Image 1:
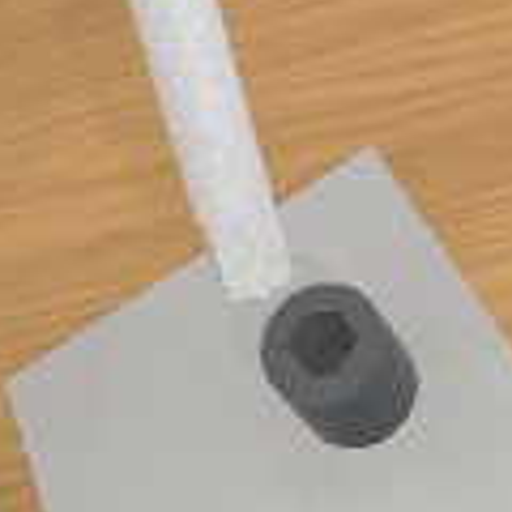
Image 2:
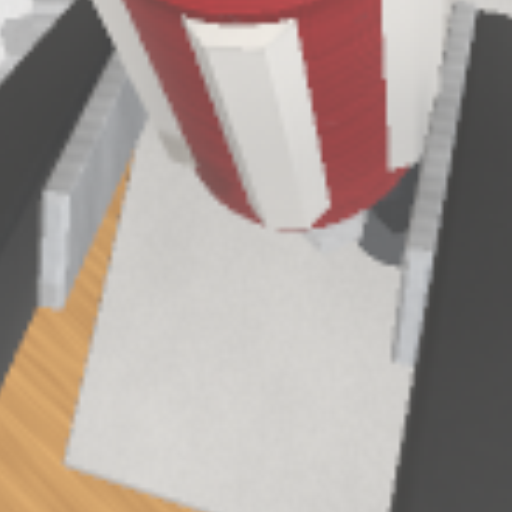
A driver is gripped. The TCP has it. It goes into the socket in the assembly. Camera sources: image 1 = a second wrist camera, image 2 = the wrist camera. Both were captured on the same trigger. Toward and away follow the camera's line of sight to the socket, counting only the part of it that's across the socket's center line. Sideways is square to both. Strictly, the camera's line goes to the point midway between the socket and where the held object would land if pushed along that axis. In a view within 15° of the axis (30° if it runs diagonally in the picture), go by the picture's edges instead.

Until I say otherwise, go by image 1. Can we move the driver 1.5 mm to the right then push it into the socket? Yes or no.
No. Tilt the driver's tail end 20° to the left and 19° toward the viewer, pivoting on its leading end. Turn it 4° clockwise, as seen from its tail end. Then make that move, and push it straight in.
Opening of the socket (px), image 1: (321, 343)
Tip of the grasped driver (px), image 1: (255, 282)
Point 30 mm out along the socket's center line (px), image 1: (219, 217)
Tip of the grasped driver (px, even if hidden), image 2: (331, 211)
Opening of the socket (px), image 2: (401, 193)
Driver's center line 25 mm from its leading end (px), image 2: (322, 158)
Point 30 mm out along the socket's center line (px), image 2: (295, 224)
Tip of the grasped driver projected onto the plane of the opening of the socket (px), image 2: (390, 194)
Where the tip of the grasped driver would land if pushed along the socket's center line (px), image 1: (312, 351)
